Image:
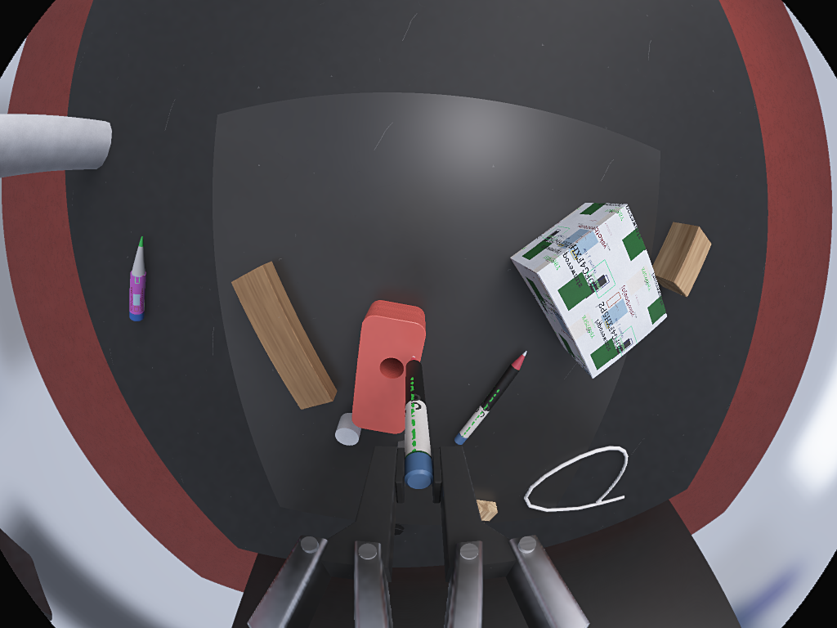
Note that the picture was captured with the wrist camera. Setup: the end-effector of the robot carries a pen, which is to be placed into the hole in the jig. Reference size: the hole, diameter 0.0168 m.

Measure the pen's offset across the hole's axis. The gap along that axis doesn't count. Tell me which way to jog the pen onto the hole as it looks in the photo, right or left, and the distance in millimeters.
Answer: Left, 13.6 millimeters
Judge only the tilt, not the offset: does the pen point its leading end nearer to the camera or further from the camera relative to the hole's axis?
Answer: Further
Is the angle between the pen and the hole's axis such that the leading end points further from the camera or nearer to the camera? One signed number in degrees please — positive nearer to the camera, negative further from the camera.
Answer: -5
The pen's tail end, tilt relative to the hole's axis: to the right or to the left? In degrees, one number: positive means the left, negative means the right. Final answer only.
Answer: -1
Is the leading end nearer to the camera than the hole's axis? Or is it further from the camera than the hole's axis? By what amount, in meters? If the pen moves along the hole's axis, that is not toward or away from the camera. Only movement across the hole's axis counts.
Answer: Nearer, 0.0146 m
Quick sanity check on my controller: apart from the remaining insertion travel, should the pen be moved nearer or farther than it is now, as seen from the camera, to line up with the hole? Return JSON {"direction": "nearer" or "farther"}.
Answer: {"direction": "farther"}
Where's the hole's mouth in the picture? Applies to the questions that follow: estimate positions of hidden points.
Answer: (391, 368)
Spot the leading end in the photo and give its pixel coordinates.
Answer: (413, 356)
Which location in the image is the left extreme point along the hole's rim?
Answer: (379, 367)
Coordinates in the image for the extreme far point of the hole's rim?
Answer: (390, 378)
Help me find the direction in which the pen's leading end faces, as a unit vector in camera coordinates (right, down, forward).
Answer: [-0.03, -0.25, 0.97]
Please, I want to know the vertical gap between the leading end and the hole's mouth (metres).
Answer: 0.0068 m
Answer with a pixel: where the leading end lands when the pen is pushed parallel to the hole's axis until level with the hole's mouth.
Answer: (413, 351)
